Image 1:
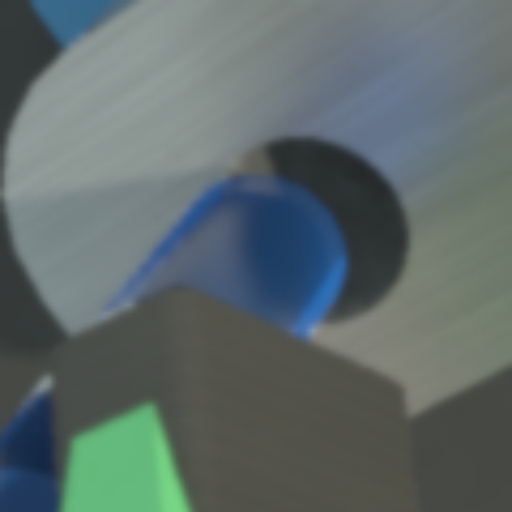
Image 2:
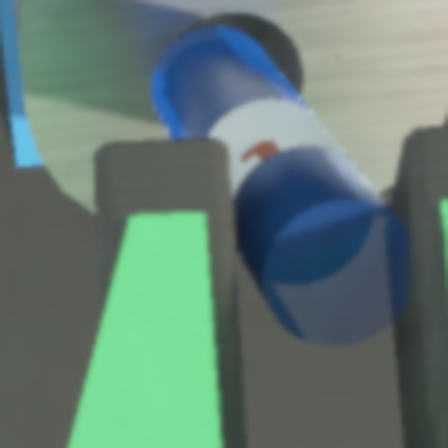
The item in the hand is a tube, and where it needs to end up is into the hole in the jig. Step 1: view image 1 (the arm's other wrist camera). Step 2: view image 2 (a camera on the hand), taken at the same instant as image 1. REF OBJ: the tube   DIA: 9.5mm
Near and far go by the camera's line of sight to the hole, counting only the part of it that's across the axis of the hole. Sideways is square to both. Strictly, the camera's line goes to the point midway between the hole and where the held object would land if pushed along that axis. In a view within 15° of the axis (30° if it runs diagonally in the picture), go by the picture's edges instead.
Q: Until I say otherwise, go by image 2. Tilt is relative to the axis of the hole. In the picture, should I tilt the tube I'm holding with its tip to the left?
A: No
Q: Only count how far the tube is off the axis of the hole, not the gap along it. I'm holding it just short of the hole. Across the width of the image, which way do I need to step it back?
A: To the right.
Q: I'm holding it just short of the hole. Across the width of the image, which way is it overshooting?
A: To the left.
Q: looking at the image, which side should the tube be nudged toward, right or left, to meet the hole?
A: right
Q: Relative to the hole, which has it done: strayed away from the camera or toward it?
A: toward
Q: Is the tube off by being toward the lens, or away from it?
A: Toward the lens, 1 mm.
